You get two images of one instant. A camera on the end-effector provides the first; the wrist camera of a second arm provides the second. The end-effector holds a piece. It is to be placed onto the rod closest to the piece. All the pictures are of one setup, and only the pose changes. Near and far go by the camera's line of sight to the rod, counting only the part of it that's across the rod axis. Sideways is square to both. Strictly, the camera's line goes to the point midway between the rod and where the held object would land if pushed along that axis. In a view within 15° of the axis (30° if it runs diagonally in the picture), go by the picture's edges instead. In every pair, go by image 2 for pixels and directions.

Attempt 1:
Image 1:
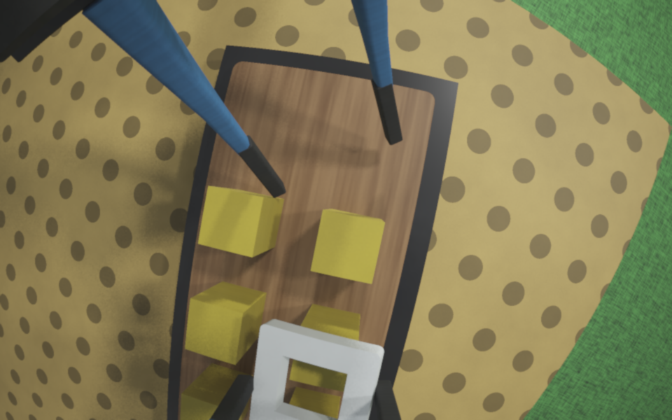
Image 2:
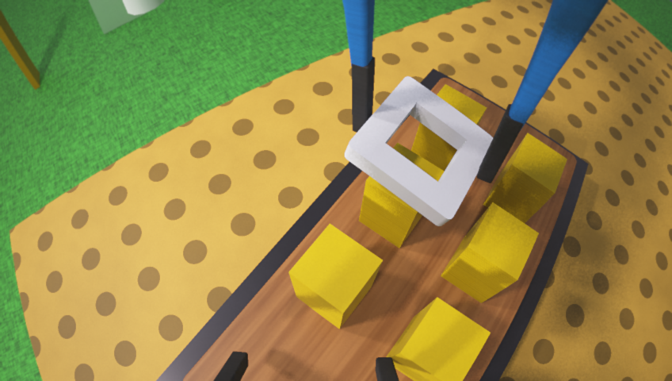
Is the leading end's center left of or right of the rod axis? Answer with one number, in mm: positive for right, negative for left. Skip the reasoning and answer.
1.9
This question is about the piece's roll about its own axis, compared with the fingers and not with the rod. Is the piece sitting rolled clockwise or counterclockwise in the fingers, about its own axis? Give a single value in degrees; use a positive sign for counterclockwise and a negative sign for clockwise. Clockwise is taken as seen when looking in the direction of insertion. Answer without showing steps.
-9
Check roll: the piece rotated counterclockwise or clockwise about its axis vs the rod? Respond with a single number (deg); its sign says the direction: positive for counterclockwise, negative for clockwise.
2
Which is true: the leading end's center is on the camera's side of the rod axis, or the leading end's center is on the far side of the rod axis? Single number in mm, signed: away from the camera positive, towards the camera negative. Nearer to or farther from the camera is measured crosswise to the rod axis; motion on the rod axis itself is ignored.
6.1
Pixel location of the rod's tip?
[406, 175]
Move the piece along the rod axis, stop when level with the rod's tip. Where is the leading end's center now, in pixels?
[414, 166]
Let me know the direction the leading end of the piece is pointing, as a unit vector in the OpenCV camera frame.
[-0.18, 0.38, 0.91]

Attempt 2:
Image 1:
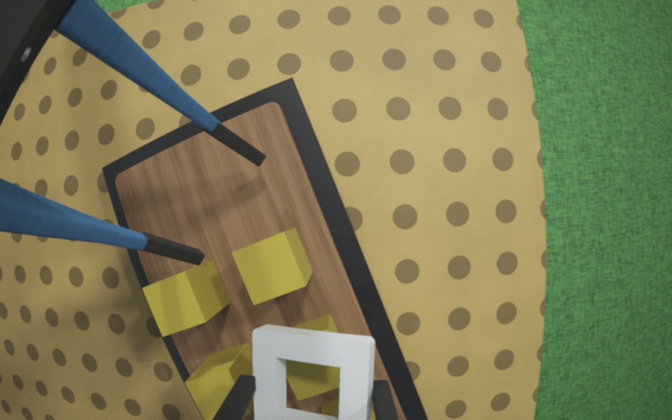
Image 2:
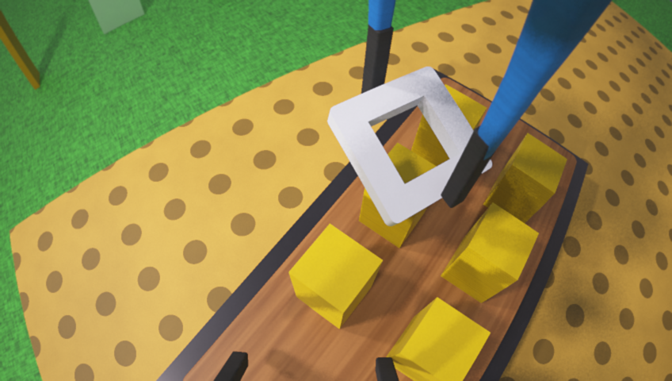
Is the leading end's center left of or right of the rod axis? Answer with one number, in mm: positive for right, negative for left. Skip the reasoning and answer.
-3.3
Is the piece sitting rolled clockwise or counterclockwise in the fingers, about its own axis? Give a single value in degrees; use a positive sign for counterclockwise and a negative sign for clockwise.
-1
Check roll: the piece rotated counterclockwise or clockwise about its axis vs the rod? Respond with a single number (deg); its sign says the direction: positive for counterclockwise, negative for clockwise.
-23
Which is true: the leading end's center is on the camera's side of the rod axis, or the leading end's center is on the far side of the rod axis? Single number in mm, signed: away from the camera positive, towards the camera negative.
0.1
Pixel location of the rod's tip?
[406, 175]
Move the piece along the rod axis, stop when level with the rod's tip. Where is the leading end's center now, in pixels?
[399, 173]
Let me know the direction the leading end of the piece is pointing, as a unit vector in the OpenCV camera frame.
[-0.12, 0.22, 0.97]

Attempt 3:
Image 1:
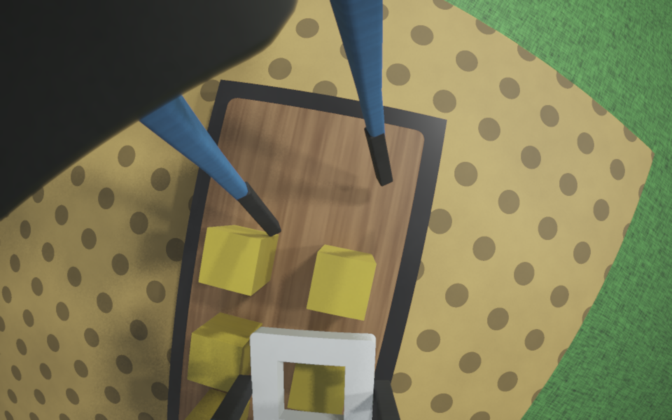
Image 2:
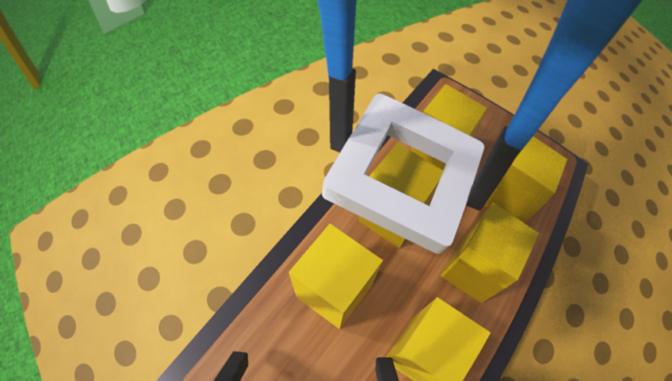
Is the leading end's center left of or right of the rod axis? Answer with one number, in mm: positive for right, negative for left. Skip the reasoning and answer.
-0.8
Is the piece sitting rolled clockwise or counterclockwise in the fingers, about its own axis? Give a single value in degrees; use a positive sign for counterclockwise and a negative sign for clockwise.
0
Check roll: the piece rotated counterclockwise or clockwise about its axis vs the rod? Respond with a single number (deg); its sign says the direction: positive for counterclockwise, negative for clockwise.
10
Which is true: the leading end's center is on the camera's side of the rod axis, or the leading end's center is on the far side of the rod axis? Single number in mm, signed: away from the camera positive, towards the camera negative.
-11.4
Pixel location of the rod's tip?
[406, 175]
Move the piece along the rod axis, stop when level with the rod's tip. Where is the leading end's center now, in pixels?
[397, 196]
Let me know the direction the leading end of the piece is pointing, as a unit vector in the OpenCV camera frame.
[-0.09, 0.44, 0.89]
